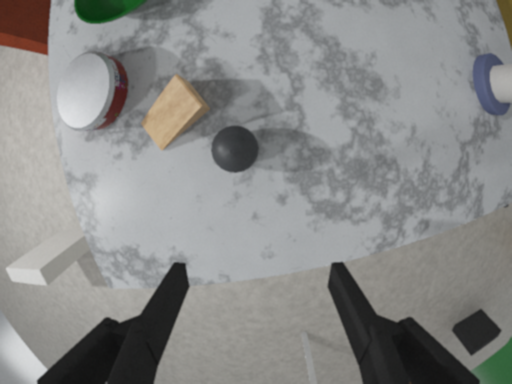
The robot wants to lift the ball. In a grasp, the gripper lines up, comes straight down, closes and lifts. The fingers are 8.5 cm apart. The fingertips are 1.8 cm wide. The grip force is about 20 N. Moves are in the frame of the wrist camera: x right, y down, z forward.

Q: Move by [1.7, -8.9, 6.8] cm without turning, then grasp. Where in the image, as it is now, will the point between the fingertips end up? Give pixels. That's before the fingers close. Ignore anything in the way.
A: [276, 146]

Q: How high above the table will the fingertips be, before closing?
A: 2.5 cm

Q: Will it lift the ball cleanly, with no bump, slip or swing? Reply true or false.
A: false
